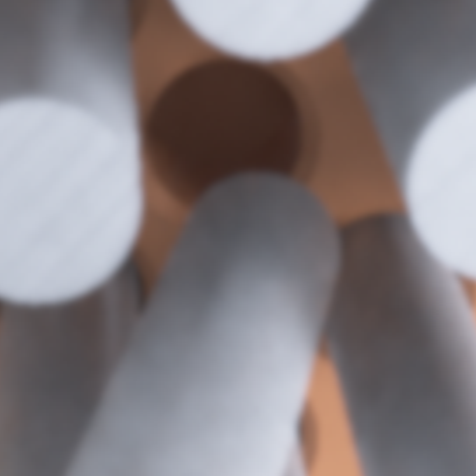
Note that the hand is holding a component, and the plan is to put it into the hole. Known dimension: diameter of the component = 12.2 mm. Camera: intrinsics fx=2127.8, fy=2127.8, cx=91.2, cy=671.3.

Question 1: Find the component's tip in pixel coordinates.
(260, 250)
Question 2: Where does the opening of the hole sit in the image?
(224, 142)
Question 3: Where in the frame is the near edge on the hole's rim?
(209, 64)
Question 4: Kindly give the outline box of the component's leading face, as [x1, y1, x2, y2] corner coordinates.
[182, 173, 339, 324]
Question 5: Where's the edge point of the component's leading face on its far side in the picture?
(274, 324)
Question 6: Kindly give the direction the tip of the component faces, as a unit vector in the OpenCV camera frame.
[0.19, -0.51, 0.84]
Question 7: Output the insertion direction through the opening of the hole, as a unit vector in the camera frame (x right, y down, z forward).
[0.00, -0.51, 0.86]
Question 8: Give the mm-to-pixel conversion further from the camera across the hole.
11.5
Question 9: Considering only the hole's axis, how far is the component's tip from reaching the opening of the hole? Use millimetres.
21.9 mm
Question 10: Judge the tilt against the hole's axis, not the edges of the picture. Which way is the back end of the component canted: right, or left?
It's canted left.
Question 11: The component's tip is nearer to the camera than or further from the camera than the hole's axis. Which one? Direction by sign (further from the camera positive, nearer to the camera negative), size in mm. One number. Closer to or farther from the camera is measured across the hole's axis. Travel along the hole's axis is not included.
2.2
